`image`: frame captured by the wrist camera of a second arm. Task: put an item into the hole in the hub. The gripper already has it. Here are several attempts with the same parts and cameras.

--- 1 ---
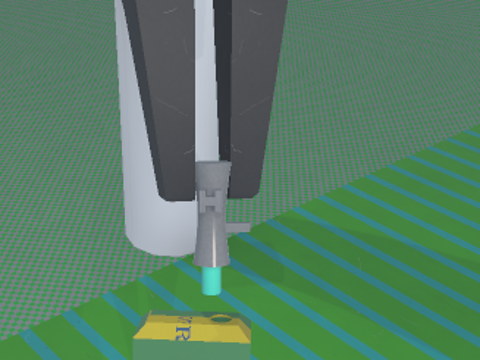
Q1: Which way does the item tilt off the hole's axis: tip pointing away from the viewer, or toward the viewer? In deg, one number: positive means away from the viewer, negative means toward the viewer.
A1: -3
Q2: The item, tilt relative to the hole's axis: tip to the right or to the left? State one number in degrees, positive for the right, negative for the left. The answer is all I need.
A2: 1
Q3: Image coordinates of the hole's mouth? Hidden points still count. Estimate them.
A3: (221, 318)

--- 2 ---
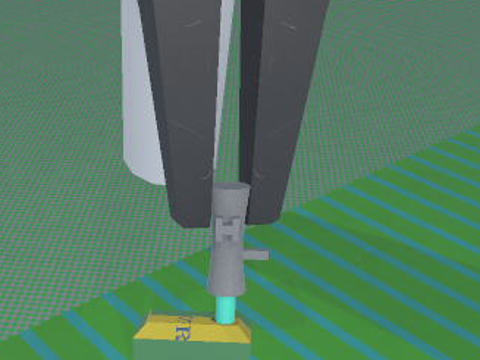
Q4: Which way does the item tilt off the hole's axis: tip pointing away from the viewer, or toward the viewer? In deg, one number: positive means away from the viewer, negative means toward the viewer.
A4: 1
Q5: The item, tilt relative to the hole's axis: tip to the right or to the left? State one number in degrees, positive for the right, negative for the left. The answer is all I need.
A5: 0
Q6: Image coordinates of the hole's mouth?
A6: (221, 318)

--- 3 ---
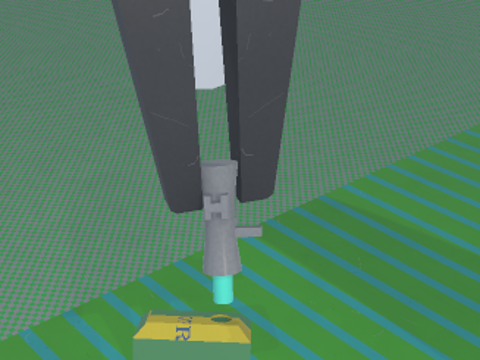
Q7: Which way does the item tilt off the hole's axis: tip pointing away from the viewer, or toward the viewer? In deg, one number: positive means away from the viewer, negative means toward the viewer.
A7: 1
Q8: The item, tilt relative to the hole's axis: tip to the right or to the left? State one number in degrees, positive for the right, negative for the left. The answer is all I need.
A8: 4
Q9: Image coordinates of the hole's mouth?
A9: (221, 318)

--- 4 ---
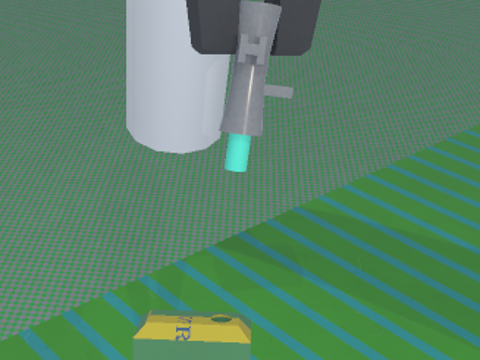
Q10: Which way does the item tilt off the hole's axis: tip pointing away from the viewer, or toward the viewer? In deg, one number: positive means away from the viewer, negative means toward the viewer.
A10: -2
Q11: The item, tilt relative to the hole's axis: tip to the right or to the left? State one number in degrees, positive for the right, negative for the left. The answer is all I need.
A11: -6
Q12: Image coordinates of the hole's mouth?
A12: (221, 318)

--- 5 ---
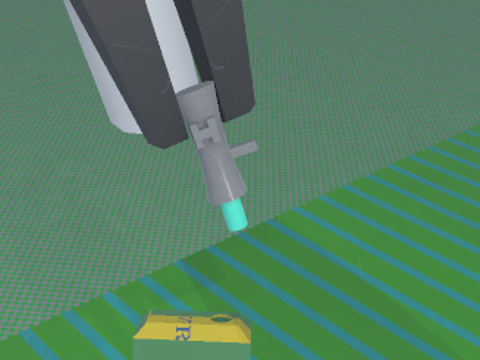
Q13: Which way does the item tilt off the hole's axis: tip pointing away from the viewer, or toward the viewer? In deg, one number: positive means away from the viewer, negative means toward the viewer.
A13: 7
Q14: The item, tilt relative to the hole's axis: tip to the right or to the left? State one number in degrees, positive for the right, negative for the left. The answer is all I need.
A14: 19
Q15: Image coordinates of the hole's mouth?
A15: (221, 318)

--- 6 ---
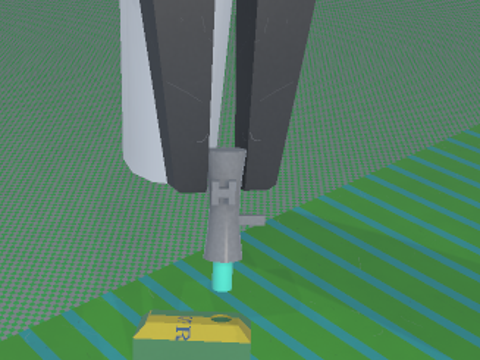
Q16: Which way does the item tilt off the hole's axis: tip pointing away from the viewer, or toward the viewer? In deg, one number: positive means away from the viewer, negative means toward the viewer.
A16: 0
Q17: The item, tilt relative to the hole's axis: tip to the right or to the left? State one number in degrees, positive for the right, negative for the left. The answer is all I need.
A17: 0
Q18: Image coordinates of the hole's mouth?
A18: (221, 318)

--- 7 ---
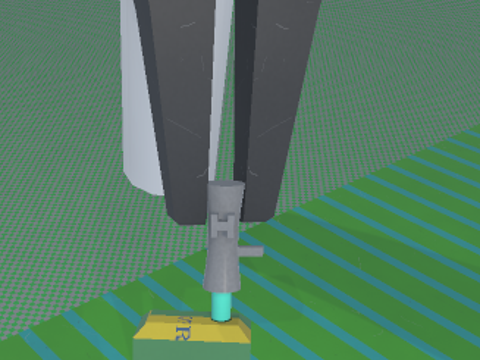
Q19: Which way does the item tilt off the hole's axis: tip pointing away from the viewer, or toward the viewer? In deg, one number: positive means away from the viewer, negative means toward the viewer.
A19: 0
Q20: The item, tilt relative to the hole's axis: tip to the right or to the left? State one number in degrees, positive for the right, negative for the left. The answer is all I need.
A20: 0
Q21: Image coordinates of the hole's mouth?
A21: (221, 318)
